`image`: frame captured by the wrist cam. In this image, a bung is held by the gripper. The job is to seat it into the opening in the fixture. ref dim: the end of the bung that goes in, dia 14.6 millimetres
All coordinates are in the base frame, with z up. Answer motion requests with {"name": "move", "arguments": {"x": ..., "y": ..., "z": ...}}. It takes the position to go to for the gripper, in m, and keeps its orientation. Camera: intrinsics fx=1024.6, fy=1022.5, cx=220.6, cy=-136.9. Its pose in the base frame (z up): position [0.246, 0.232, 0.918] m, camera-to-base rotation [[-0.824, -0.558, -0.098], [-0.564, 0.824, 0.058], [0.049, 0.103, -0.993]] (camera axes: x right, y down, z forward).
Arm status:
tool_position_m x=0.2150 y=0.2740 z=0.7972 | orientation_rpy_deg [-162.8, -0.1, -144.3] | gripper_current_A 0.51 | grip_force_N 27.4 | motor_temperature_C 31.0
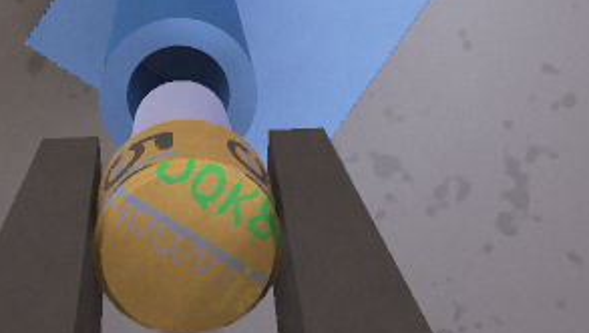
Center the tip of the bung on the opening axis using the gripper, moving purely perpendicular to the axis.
{"name": "move", "arguments": {"x": 0.2151, "y": 0.2743, "z": 0.7972}}
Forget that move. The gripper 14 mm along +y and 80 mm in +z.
{"name": "move", "arguments": {"x": 0.2150, "y": 0.2880, "z": 0.8772}}
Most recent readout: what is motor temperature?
31.0 C
